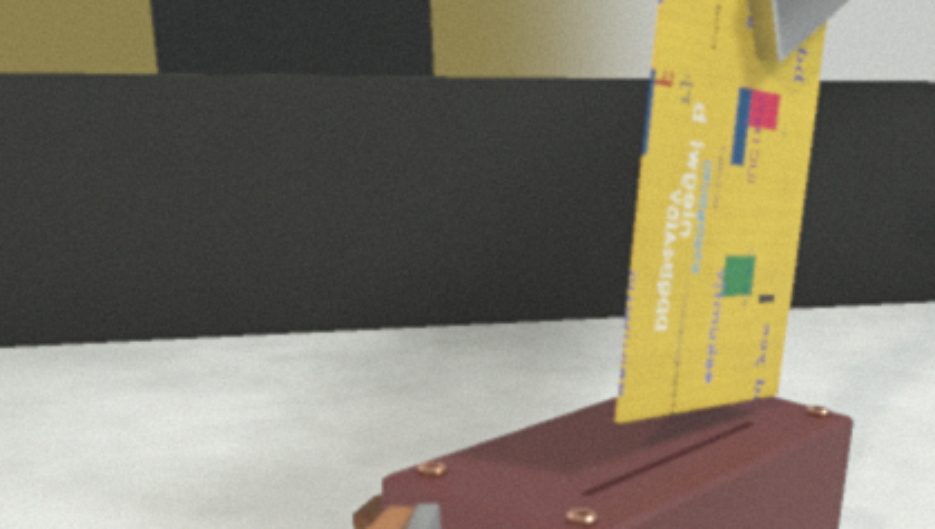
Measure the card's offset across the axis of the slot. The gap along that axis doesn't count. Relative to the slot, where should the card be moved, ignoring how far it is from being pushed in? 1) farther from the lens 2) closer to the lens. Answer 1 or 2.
2

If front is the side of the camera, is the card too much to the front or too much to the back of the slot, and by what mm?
Too much to the back, 7.7 mm.

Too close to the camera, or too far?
Too far.

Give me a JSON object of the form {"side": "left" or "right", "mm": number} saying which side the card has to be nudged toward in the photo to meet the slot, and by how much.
{"side": "left", "mm": 4.1}

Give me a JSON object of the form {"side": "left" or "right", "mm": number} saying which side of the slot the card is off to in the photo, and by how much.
{"side": "right", "mm": 4.1}

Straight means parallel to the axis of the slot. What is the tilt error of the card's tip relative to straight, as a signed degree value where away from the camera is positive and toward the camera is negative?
-6°
